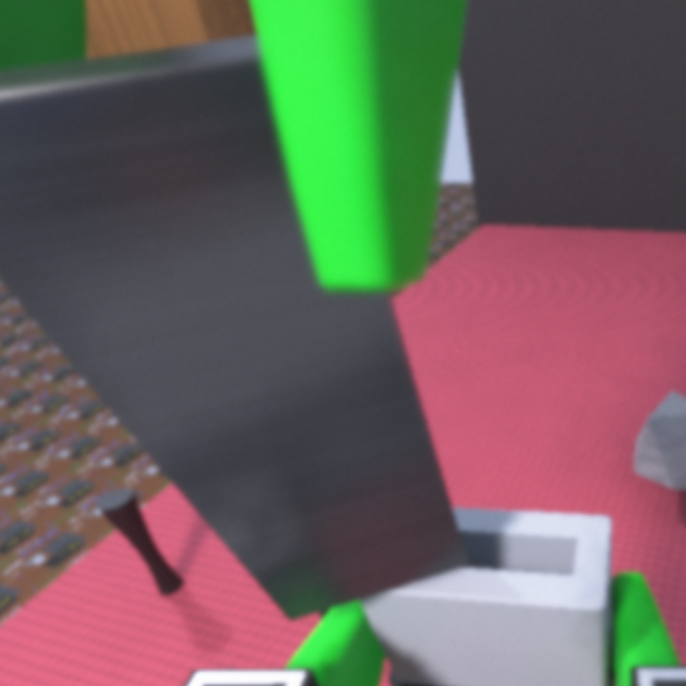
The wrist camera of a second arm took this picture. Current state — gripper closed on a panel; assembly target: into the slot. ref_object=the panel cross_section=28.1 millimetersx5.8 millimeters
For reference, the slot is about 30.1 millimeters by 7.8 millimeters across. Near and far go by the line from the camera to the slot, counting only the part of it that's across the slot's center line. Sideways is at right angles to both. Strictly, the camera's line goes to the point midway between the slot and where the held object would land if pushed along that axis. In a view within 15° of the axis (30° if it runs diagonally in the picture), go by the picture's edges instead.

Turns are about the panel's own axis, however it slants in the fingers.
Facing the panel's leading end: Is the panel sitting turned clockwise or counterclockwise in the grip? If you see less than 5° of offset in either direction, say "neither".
clockwise

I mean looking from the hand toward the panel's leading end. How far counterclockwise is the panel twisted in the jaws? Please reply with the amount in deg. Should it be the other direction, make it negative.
25

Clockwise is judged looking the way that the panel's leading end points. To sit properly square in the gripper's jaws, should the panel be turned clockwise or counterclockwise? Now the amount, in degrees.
clockwise, 25°
